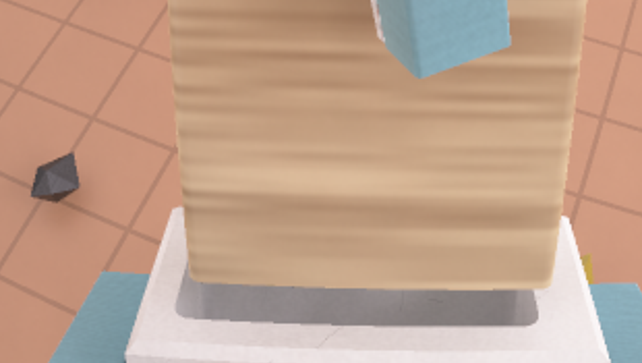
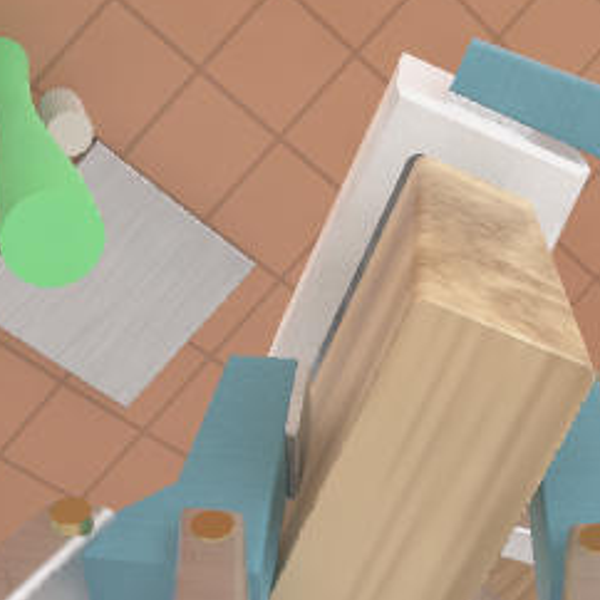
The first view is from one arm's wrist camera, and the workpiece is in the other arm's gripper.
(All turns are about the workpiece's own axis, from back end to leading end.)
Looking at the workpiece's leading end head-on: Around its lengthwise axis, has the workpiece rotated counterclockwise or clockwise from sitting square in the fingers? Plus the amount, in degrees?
22° counterclockwise

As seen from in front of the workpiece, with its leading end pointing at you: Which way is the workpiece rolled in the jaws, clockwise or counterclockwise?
counterclockwise

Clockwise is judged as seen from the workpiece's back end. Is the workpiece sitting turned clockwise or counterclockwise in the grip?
clockwise
